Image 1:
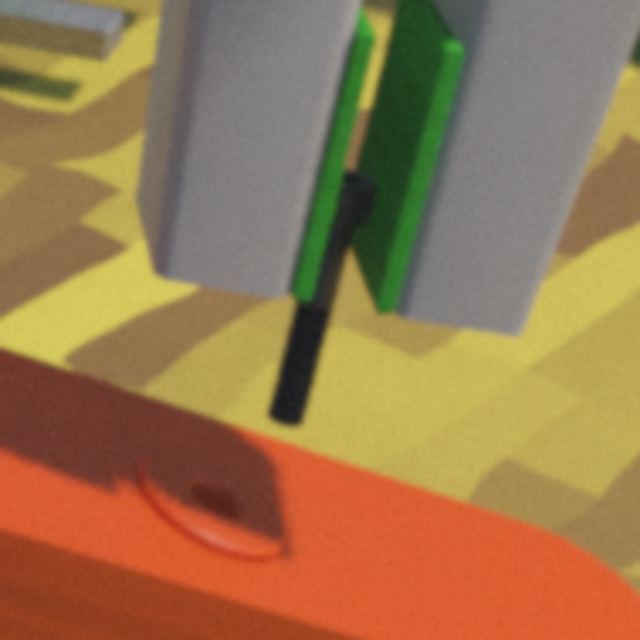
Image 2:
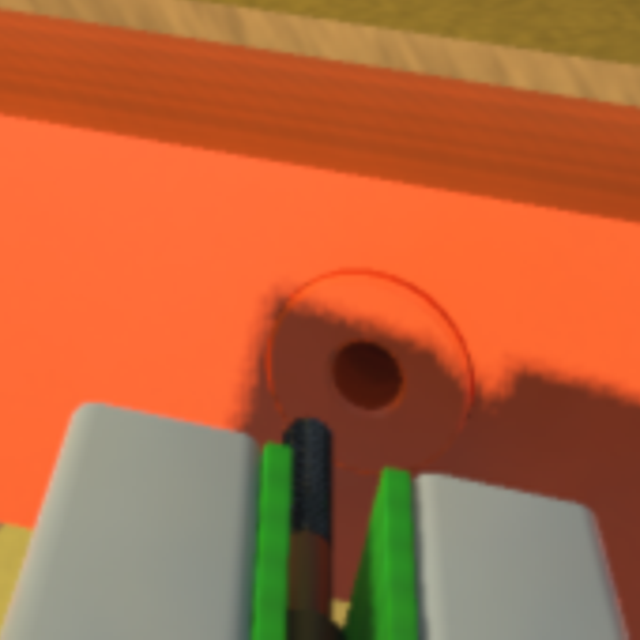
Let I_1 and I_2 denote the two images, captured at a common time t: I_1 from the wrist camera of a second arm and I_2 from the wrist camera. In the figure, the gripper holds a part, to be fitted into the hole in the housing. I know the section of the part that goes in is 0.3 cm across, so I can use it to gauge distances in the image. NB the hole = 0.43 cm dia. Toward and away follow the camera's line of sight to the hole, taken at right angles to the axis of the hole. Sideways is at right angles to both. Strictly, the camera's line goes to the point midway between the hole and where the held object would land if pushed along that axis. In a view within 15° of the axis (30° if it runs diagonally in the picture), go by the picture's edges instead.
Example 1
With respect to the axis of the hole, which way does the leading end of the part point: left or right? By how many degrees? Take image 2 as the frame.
Left, 15°
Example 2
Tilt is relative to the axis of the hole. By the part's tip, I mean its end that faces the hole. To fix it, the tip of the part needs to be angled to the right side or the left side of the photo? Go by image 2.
It needs to be angled to the right side.
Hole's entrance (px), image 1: [216, 498]
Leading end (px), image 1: [284, 419]
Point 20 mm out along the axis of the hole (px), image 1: [347, 277]
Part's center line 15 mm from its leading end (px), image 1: [333, 228]
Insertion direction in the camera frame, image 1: [-0.44, 0.72, 0.53]
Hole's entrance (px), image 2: [365, 378]
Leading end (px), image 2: [307, 438]
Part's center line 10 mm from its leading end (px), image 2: [304, 561]
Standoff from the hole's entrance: 8 mm
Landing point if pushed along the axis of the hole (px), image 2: [341, 370]
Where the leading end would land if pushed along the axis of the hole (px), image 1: [233, 505]
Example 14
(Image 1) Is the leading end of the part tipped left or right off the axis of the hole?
Right
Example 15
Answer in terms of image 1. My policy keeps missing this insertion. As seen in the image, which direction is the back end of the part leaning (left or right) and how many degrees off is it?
Left, 16 degrees
